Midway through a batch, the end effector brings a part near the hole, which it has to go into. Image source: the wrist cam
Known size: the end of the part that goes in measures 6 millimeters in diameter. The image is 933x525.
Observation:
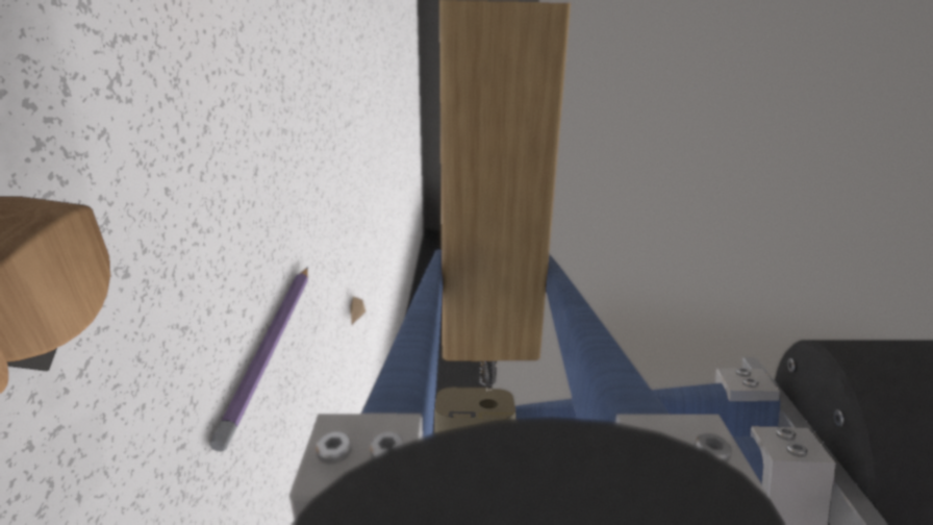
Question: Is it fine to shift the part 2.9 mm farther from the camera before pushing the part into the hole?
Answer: No. That move goes the wrong way. Tilt the part's back end 11 deg farther from the camera, pivoting on its tip. Shift the part 2.9 mm closer to the camera. Then guide it straight in.
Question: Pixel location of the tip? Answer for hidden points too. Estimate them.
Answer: [488, 381]
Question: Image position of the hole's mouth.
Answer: [488, 403]
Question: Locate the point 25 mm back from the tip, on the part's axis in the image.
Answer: [490, 323]
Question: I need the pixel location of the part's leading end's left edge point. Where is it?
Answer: [480, 380]
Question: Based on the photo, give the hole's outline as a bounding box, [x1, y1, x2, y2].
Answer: [479, 398, 498, 408]
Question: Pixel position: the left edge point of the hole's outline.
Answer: [479, 403]
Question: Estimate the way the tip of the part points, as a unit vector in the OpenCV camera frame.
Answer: [-0.02, 0.90, 0.44]
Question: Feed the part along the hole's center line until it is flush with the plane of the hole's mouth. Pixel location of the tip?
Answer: [487, 399]
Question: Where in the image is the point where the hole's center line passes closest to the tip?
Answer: [489, 385]
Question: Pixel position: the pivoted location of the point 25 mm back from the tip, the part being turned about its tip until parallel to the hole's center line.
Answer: [490, 317]
